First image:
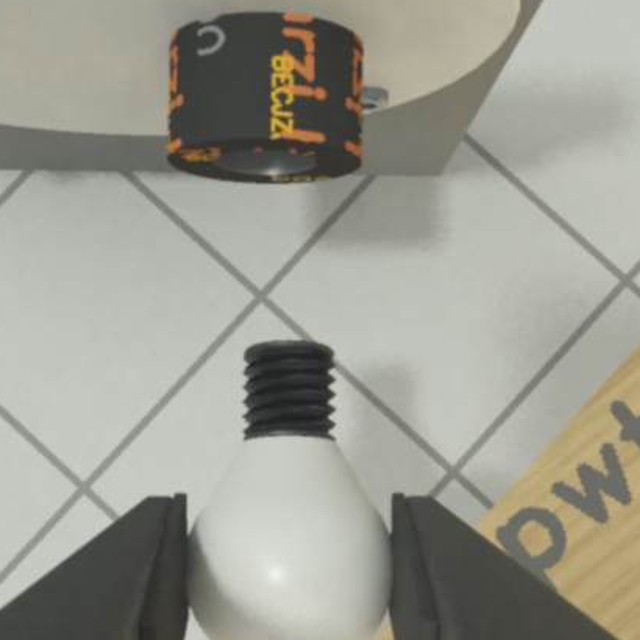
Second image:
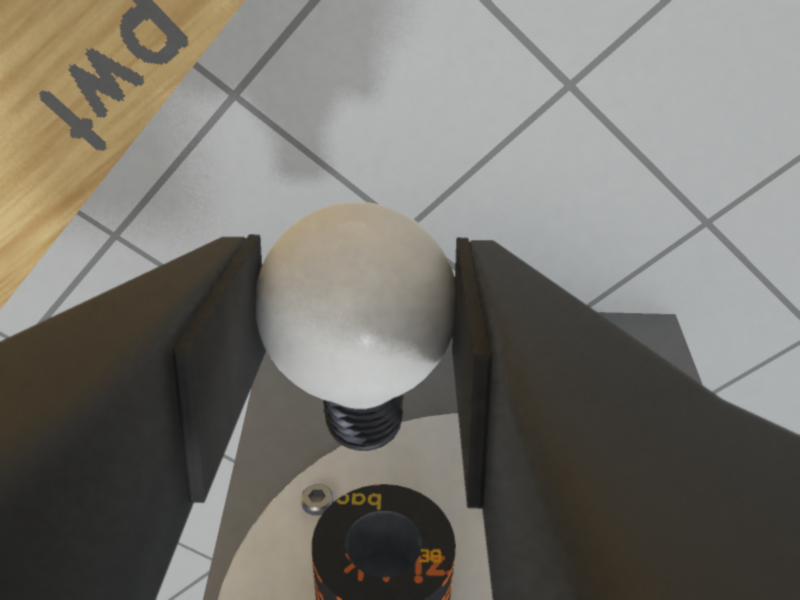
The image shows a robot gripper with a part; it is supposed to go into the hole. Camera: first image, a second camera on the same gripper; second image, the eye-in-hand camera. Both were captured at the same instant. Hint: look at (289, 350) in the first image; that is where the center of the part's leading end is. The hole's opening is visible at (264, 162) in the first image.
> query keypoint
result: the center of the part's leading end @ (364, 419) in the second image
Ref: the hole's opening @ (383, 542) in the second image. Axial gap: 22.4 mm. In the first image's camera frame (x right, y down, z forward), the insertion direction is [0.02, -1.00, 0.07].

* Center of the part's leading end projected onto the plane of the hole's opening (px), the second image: (365, 507)
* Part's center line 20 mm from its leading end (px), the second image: (359, 337)
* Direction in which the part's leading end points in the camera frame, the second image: [0.00, 0.66, 0.75]

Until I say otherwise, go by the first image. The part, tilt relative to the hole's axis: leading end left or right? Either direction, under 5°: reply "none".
none
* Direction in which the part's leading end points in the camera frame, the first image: [0.00, -0.97, 0.23]
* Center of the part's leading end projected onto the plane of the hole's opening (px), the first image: (292, 175)
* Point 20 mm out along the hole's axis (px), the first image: (261, 326)

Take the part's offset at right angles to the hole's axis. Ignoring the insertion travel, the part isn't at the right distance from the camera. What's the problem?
It's too far from the camera.

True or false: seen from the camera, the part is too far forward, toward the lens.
False

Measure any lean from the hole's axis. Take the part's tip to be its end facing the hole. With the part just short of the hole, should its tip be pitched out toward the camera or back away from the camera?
Out toward the camera

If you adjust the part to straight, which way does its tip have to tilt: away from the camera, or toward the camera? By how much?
Toward the camera, 9 degrees
